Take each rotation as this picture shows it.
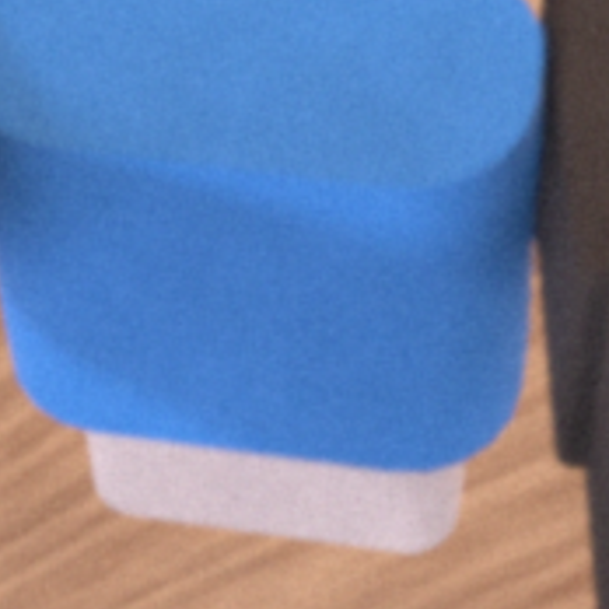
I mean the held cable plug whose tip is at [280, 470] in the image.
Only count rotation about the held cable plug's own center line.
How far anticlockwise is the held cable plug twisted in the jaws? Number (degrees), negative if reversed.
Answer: -9

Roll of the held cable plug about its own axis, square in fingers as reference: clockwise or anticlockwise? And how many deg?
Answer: 9° clockwise
